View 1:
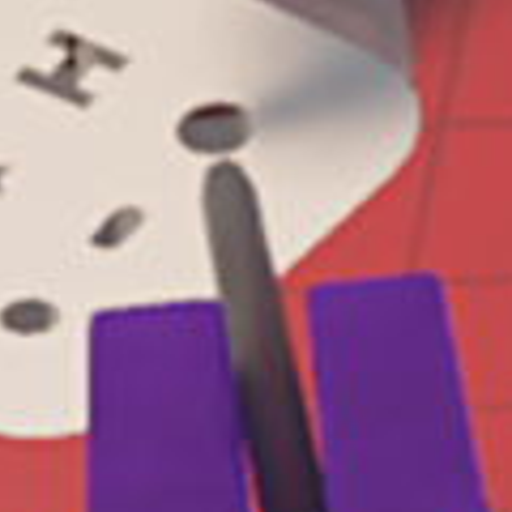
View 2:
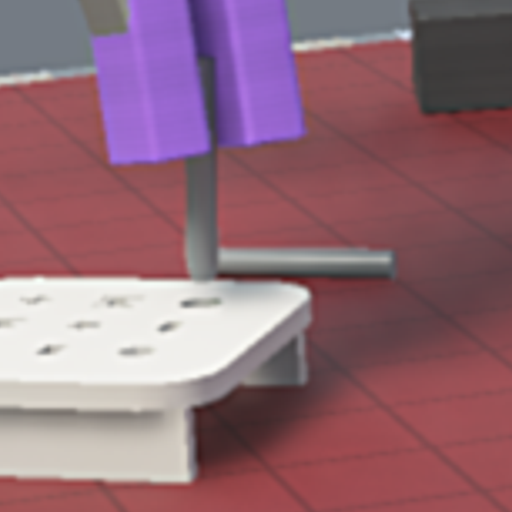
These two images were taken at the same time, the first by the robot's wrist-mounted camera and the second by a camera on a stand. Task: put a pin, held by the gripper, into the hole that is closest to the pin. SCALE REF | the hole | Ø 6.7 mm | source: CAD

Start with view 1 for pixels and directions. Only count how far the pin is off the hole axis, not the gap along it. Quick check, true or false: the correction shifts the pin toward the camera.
True

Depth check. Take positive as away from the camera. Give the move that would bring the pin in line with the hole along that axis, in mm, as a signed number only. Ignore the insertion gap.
-1.2

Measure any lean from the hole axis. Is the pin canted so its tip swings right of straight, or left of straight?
Left

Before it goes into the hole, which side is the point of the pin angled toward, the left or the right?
It's angled toward the left.

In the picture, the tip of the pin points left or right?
left

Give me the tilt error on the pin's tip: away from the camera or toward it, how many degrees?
Away from the camera, 2°
